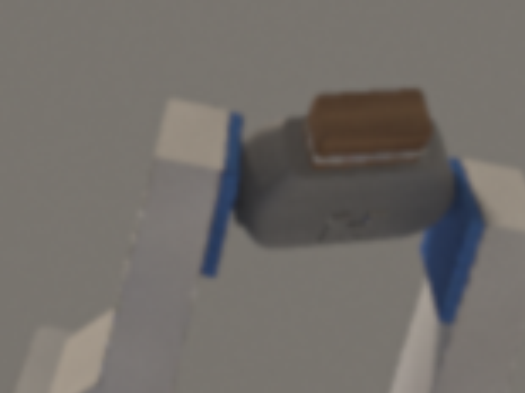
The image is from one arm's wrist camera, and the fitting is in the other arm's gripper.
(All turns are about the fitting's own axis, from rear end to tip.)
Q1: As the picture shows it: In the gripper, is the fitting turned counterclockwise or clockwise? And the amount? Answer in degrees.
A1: Counterclockwise, 18°
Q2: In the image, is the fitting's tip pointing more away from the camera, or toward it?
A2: Toward
